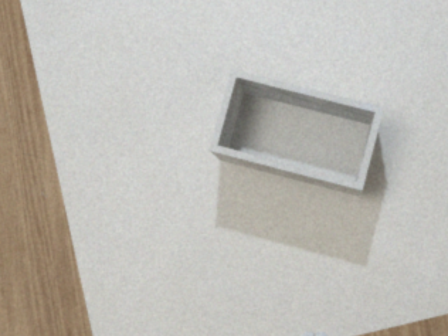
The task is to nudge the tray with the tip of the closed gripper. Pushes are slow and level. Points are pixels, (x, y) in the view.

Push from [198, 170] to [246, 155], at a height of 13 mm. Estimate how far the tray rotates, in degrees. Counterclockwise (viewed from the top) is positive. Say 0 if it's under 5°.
-9
